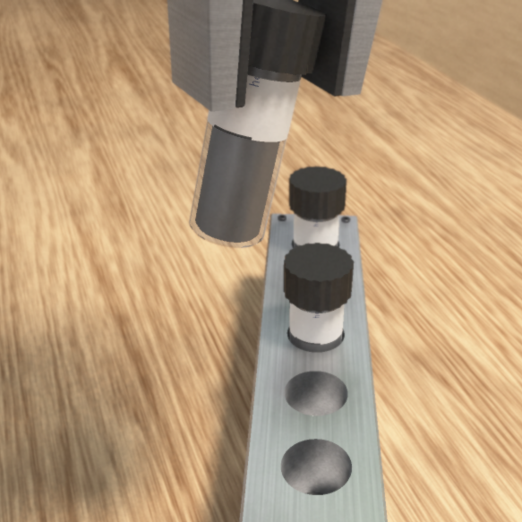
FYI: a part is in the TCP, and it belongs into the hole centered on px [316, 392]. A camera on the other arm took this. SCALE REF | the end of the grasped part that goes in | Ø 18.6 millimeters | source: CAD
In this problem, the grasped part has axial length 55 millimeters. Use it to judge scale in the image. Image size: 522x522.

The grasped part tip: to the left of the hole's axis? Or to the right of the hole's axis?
left
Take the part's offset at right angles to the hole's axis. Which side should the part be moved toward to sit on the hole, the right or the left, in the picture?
right
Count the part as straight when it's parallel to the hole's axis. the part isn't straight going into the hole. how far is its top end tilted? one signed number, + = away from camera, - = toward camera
+7.0°
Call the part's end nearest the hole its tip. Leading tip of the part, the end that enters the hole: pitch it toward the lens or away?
Away
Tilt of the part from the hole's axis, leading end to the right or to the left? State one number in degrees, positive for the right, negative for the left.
-12.3
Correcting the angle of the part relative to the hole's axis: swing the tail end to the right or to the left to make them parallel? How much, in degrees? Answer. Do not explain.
left, 12.3°
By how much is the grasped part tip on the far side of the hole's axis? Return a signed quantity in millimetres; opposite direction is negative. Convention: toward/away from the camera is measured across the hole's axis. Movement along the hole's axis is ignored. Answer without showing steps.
-16.0
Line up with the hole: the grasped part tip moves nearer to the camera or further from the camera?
further
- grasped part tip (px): [226, 231]
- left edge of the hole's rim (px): [284, 392]
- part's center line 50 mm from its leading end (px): [269, 24]
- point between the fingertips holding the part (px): [269, 88]
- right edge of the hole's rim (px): [347, 392]
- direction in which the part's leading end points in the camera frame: [-0.24, 0.87, 0.43]
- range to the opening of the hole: 23.3 cm
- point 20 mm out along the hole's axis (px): [318, 344]
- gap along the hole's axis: 69.5 mm
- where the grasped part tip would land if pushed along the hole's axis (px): [235, 430]
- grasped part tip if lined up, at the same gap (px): [324, 201]
